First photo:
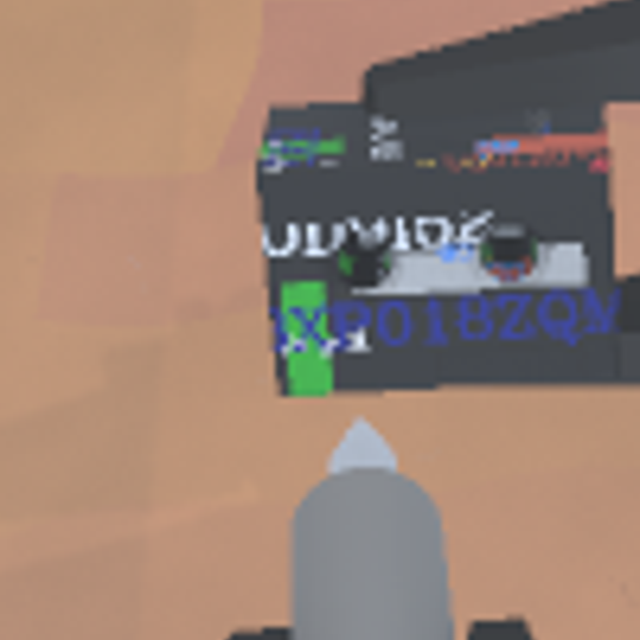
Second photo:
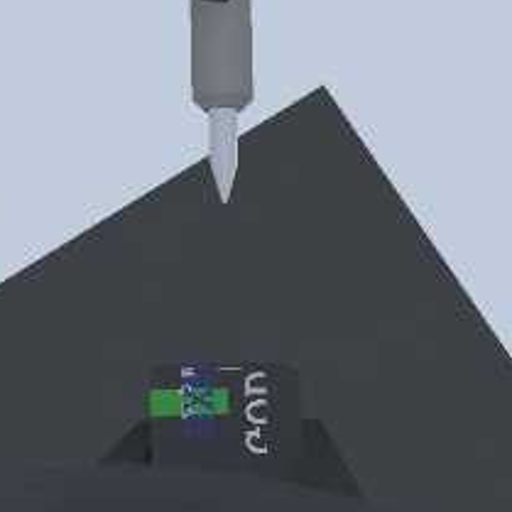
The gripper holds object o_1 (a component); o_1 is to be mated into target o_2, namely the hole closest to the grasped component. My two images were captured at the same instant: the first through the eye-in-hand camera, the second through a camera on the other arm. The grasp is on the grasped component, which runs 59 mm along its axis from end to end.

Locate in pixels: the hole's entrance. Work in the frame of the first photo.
(362, 266)
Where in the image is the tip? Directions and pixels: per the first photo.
(360, 422)
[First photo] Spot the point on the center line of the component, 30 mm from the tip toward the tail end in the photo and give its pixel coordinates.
(370, 611)
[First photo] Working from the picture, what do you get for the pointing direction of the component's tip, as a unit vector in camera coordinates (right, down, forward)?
[-0.06, -0.35, 0.94]
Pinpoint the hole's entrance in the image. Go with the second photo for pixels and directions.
(237, 363)
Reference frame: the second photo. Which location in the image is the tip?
(224, 202)
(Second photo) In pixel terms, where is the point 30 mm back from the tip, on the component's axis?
(221, 39)
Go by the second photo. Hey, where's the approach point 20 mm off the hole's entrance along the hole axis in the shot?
(235, 252)
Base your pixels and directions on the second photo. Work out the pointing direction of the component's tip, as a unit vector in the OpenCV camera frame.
[0.02, 1.00, -0.07]
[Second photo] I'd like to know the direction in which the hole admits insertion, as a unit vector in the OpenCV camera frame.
[0.02, 0.99, -0.13]
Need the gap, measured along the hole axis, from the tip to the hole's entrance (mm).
29.0 mm
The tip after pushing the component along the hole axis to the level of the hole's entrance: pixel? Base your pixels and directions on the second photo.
(227, 364)
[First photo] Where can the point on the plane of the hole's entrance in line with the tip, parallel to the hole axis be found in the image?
(374, 282)
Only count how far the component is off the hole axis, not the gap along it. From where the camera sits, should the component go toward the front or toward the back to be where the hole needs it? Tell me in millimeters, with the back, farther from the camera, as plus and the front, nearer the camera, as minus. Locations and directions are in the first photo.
-1.5 mm
